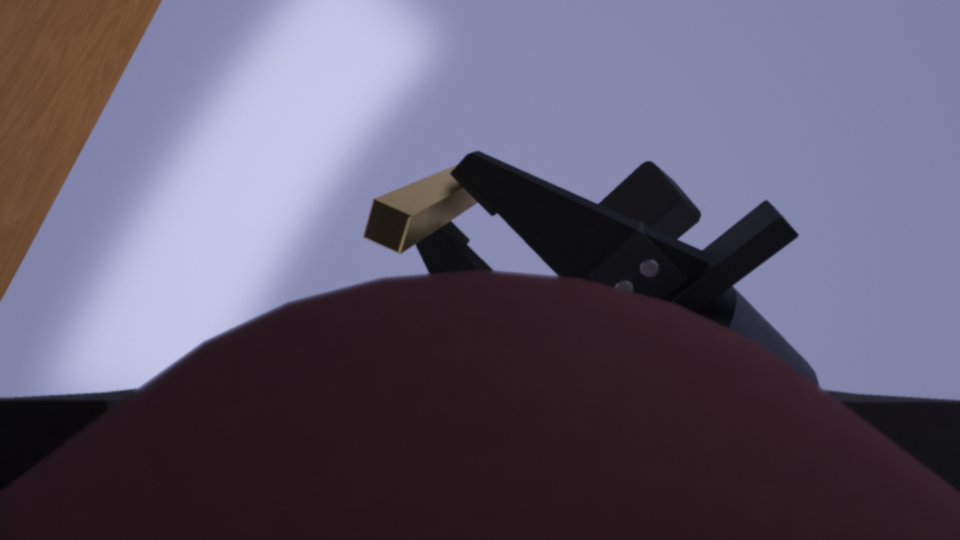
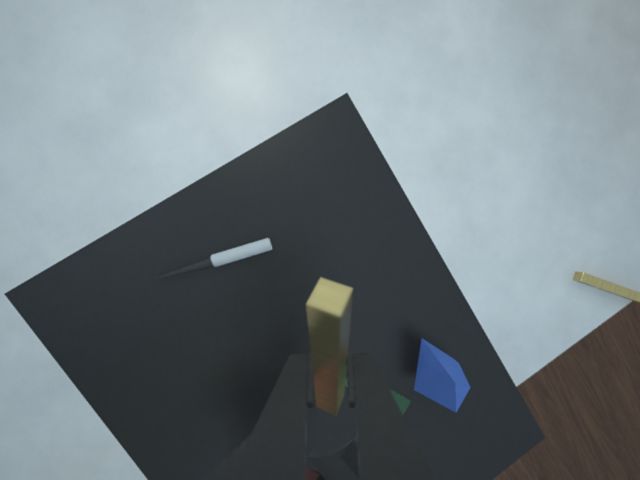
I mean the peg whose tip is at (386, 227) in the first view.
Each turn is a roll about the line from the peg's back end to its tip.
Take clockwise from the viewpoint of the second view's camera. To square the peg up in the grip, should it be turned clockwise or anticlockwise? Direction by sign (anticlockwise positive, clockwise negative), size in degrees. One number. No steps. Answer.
+23
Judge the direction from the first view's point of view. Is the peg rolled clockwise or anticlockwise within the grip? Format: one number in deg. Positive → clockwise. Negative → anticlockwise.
-23
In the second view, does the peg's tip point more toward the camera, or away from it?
Away
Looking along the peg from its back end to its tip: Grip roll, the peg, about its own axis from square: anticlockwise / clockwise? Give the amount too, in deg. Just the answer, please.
Clockwise, 23°
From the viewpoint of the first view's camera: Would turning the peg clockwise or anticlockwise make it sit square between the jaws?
Clockwise
